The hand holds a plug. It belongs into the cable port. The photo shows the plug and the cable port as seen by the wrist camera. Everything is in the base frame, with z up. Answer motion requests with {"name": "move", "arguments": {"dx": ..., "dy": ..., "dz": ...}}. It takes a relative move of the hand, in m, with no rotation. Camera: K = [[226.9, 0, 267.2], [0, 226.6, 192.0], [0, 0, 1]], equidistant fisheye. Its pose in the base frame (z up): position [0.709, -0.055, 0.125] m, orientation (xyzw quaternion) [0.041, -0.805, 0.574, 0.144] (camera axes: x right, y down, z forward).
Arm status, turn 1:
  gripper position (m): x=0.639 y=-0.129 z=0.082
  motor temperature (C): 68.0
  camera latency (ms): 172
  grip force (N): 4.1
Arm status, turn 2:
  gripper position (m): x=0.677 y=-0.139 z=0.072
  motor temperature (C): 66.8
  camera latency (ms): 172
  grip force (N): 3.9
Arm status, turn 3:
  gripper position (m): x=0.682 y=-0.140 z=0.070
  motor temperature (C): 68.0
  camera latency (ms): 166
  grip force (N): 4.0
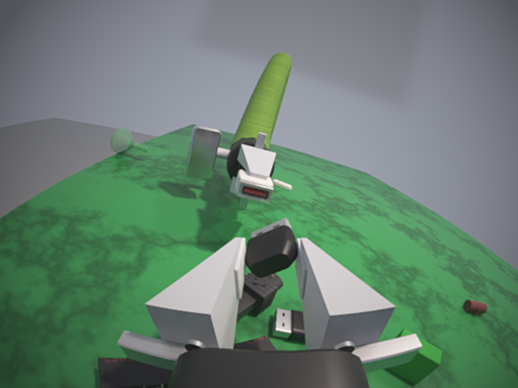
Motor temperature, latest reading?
68.0 C
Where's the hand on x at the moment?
0.682
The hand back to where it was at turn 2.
{"name": "move", "arguments": {"dx": -0.005, "dy": 0.001, "dz": 0.002}}
